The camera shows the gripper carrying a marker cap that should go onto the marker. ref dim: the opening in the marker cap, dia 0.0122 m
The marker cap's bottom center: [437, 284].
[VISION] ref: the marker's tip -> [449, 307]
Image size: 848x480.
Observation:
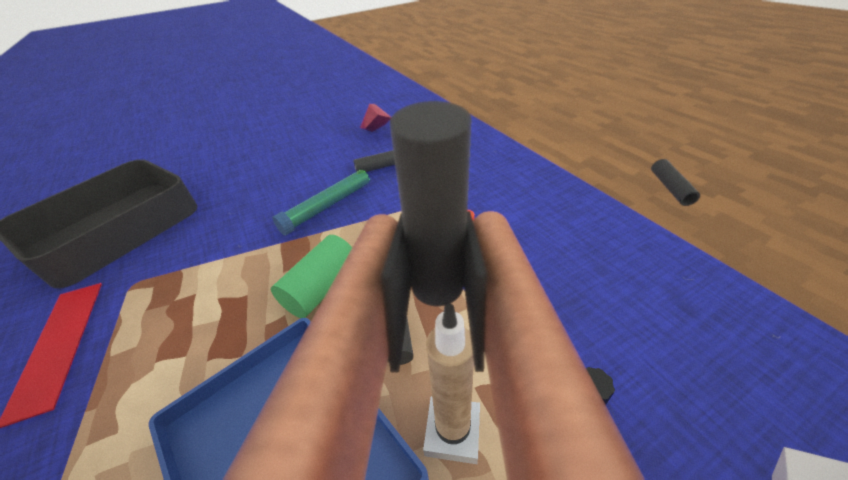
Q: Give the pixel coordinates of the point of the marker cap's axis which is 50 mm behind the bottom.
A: [431, 136]
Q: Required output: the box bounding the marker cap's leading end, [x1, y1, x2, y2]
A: [411, 264, 463, 307]
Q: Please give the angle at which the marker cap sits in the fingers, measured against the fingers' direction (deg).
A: 66°
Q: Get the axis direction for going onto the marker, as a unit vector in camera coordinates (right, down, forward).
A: [0.07, 0.73, 0.68]
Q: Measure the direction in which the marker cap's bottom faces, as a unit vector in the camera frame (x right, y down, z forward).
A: [0.05, 0.69, 0.72]
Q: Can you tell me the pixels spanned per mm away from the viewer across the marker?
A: 2.5
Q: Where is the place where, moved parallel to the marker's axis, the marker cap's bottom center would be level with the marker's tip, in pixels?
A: [439, 308]
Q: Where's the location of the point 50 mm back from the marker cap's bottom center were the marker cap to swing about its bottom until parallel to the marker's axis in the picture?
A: [427, 129]
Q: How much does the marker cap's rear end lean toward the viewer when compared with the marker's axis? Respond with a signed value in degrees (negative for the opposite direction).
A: 3
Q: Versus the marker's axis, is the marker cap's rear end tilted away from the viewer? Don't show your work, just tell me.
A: no
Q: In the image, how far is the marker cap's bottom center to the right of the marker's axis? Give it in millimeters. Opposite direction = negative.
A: -3.3
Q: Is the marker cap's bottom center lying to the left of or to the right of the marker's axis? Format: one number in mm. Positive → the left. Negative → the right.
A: 3.3
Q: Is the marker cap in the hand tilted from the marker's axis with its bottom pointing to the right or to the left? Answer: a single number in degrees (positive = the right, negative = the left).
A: -1
